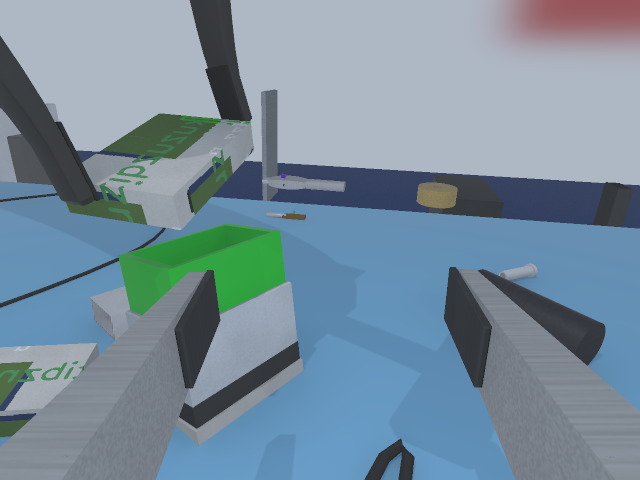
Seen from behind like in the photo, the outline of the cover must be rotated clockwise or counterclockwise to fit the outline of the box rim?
clockwise

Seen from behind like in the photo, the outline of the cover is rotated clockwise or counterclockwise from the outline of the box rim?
counterclockwise

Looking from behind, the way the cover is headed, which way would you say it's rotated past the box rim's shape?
Counterclockwise.

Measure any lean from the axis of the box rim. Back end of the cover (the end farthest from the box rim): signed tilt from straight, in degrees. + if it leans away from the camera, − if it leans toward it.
-21°

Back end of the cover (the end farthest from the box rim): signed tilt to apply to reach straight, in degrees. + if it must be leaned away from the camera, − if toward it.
21°

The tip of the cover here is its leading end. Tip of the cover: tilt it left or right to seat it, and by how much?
Left by 3°

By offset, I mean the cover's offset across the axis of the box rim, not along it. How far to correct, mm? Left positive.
-6.8 mm

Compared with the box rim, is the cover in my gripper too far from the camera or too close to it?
It's too close to the camera.

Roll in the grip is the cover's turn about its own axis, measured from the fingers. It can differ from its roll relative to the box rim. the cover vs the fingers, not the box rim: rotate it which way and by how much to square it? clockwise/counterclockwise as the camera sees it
clockwise, 18°

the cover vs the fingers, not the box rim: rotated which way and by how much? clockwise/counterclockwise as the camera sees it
counterclockwise, 18°
